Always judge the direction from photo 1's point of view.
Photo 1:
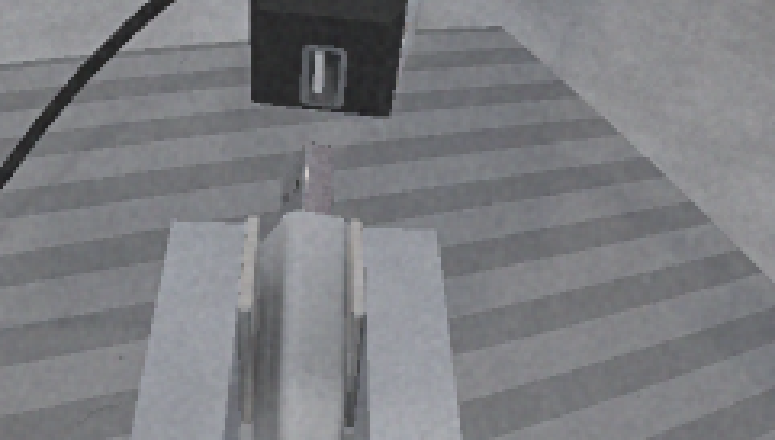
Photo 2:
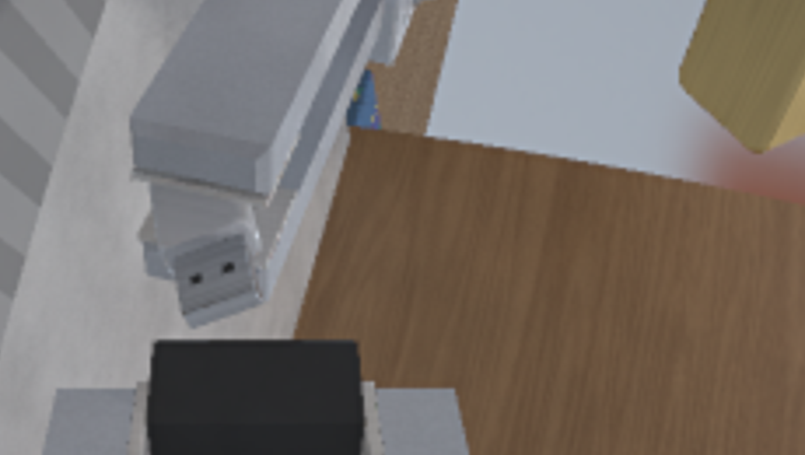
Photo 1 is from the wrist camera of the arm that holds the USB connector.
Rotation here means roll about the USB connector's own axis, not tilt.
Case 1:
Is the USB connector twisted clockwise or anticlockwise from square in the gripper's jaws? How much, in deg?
Clockwise, 19 degrees

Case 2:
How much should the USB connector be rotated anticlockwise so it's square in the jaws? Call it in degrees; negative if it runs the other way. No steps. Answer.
19
